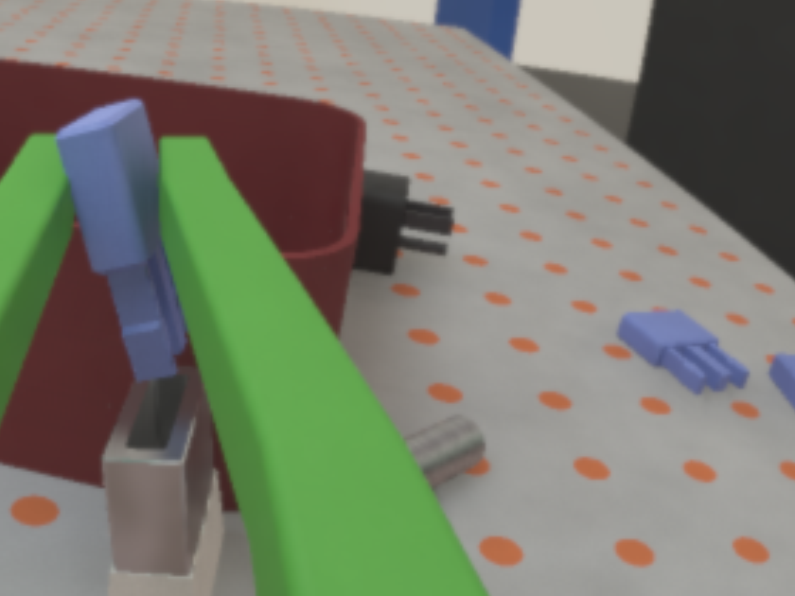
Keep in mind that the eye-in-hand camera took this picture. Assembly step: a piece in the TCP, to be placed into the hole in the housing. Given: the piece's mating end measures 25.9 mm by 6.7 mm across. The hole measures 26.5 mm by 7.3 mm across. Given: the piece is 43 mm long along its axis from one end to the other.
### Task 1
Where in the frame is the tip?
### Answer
[166, 352]
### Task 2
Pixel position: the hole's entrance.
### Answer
[158, 409]
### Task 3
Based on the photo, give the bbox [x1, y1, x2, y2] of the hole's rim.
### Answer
[124, 373, 189, 450]
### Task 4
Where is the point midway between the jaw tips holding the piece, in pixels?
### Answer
[118, 166]
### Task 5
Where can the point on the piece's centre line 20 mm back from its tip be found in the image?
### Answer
[136, 244]
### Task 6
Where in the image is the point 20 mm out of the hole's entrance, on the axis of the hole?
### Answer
[151, 309]
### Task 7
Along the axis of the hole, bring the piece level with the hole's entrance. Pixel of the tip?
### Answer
[170, 409]
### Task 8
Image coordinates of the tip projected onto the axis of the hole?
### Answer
[154, 352]
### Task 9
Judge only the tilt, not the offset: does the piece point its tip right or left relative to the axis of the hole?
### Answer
Right
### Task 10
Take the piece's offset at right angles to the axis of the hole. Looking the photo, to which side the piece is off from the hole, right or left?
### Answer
Right
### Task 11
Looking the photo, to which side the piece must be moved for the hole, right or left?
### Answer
Left
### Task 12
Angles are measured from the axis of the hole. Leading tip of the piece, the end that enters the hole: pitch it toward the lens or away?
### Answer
Away
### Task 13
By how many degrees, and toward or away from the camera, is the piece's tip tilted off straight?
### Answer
8 degrees, toward the camera.
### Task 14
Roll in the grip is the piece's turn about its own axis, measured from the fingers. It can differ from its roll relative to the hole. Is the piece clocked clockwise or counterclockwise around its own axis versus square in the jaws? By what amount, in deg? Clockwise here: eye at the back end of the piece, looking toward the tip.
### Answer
11° clockwise
